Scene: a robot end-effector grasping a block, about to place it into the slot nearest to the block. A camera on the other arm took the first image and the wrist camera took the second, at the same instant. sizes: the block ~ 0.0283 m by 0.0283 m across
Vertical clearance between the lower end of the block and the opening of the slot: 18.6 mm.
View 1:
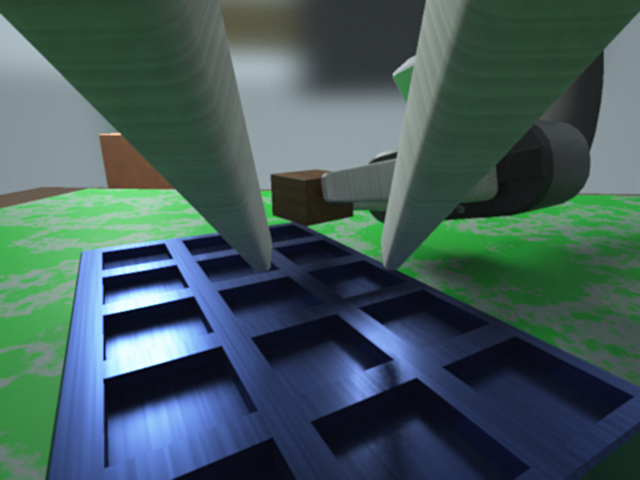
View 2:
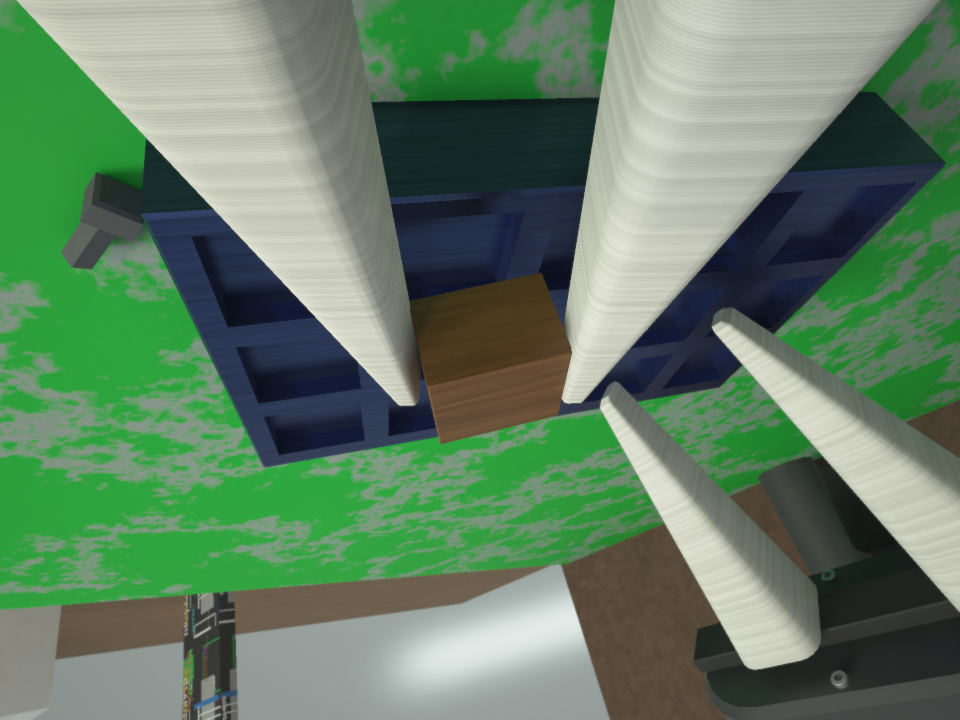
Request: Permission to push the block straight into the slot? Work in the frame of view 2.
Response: No. Twist the block 10° clockwise, as seen from its tail end. Shift the block 1.2 mm left. Then slide it straight in.

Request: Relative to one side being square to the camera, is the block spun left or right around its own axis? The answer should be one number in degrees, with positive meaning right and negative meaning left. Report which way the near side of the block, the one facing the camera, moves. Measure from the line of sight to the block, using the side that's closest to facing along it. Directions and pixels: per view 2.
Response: 8
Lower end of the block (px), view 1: (312, 216)
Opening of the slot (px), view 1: (312, 251)
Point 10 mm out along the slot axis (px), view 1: (311, 232)
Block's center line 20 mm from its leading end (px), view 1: (311, 175)
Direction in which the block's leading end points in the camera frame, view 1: [0.01, 0.96, 0.29]
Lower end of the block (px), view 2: (476, 324)
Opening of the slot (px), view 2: (452, 263)
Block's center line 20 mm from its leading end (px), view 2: (500, 400)
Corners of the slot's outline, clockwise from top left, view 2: (390, 221), (524, 211), (501, 296), (389, 309)
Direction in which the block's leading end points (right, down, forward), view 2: [-0.25, -0.83, 0.49]
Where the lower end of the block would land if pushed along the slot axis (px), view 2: (457, 263)
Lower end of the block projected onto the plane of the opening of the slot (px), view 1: (312, 252)
